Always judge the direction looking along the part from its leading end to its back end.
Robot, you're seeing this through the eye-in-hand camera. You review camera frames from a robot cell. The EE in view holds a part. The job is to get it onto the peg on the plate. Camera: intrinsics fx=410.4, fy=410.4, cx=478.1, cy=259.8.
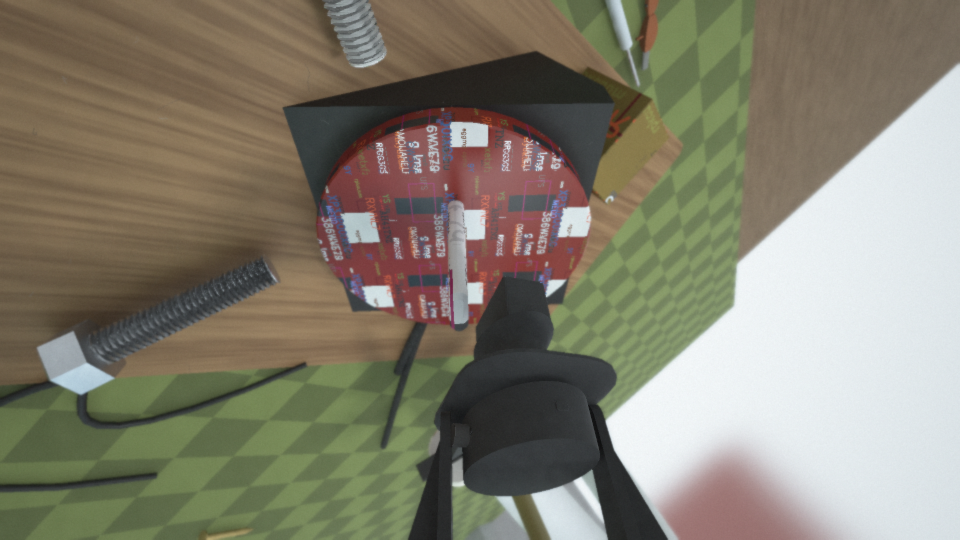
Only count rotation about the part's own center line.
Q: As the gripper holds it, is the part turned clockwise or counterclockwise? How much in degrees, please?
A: 17° counterclockwise
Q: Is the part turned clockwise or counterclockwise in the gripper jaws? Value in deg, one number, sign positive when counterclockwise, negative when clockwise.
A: 17
